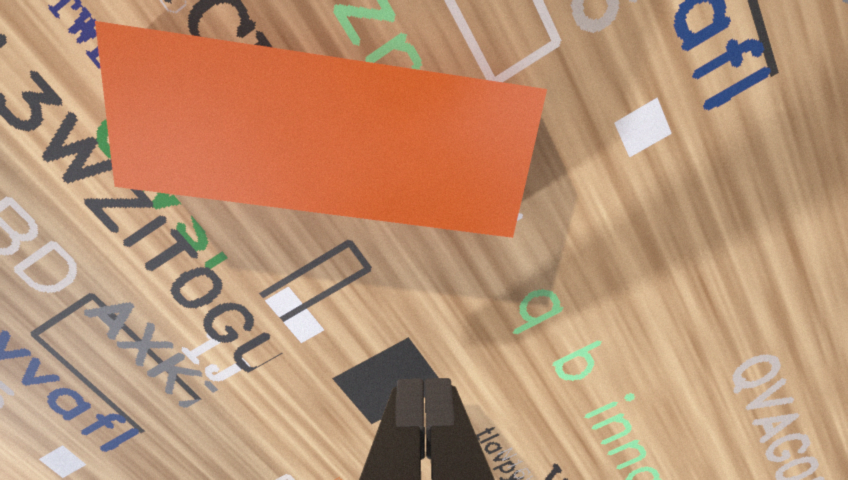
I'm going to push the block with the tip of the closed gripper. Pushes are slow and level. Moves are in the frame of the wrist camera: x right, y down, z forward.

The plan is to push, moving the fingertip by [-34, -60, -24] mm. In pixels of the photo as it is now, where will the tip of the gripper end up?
[254, 133]

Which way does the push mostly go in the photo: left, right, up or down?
up

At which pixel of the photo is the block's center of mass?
[331, 134]

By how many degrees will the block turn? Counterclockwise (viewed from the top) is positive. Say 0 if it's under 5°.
-18
